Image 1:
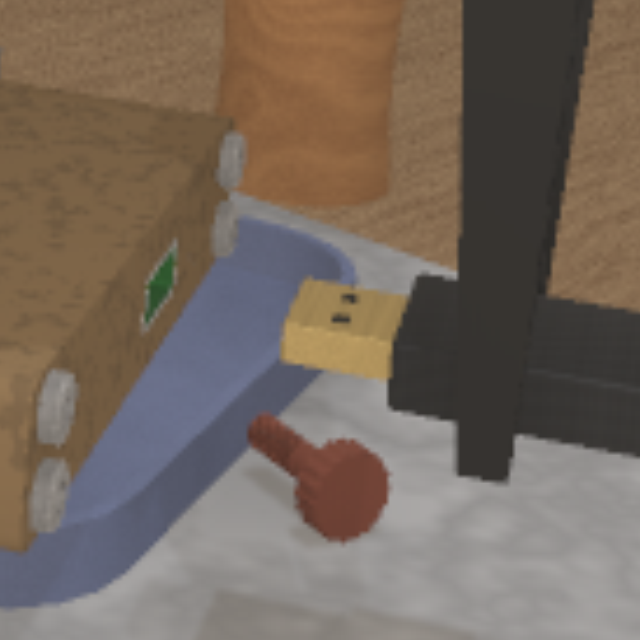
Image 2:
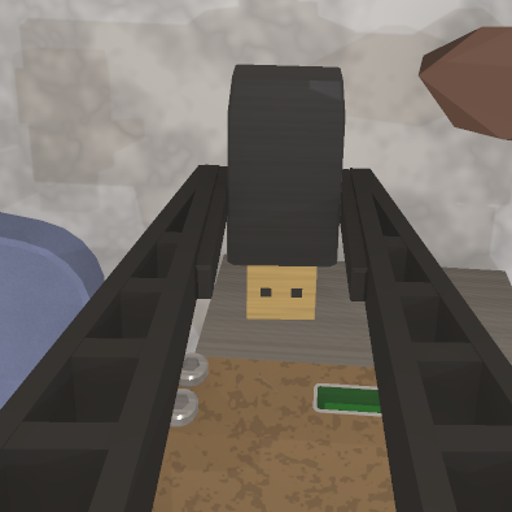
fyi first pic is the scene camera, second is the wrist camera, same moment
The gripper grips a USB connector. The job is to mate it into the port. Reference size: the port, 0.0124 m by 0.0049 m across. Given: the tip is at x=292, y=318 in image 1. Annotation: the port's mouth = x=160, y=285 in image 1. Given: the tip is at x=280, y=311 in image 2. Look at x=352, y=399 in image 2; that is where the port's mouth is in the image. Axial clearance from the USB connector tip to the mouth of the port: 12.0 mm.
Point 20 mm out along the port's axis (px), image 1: x=350, y=320
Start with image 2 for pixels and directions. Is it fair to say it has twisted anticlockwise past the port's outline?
Yes
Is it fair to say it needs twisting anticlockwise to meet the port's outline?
No
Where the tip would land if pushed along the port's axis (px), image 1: x=184, y=298
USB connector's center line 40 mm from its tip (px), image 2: x=287, y=101
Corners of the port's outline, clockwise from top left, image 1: x=176, y=243, x=172, y=287, x=143, y=329, x=147, y=283
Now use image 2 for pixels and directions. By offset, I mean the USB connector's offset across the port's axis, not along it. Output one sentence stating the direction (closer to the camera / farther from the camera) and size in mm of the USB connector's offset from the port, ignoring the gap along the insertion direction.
The USB connector is 6 mm farther from the camera.
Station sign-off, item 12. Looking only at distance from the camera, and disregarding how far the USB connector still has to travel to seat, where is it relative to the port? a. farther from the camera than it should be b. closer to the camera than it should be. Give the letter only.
a
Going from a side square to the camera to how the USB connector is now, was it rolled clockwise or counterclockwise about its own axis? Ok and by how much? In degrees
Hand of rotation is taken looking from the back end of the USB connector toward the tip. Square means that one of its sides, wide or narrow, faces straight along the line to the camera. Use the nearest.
0°
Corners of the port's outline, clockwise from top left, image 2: x=317, y=386, x=387, y=390, x=389, y=413, x=316, y=409
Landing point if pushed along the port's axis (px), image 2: x=279, y=366
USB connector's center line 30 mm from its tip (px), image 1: x=572, y=370
